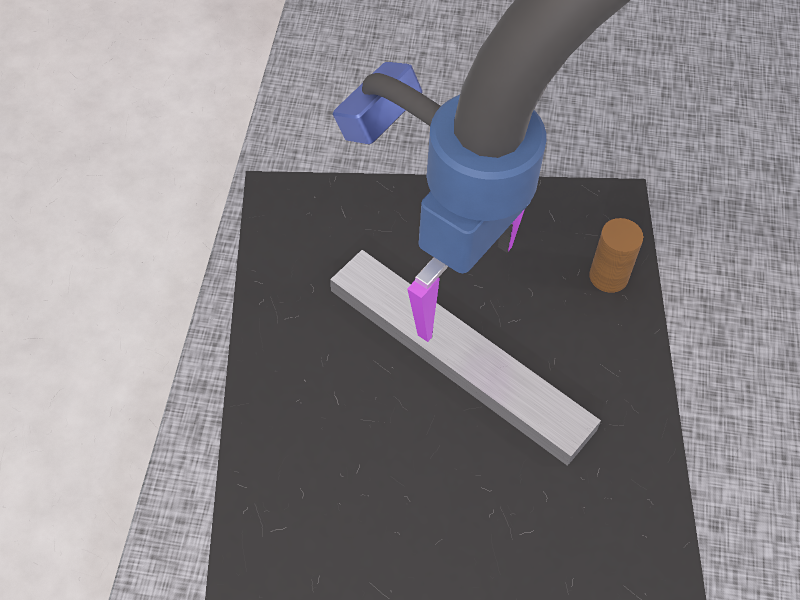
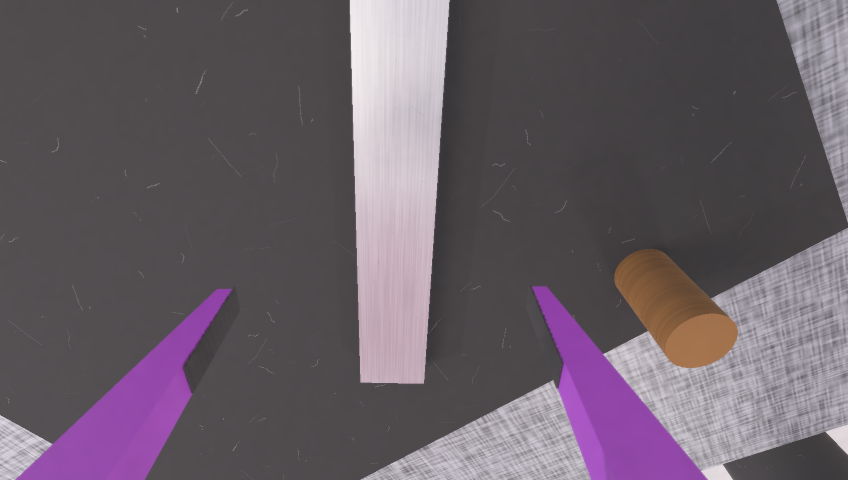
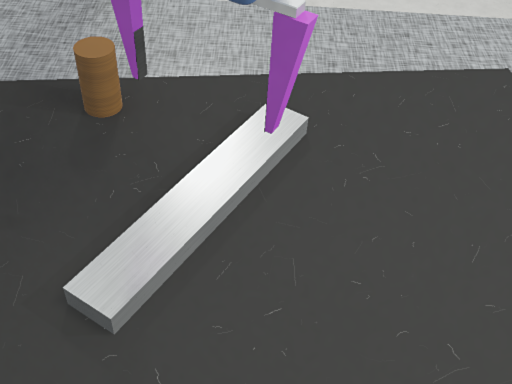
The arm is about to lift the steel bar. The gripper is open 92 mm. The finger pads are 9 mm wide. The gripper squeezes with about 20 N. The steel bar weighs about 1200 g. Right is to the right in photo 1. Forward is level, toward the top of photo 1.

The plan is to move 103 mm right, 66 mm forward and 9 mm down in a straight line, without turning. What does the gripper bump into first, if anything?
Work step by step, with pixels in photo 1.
Path of the gripper's tip: (465, 291) to (598, 227)
Height above the table: 96 mm to 86 mm
Nothing is in the way.
Answer: Nothing
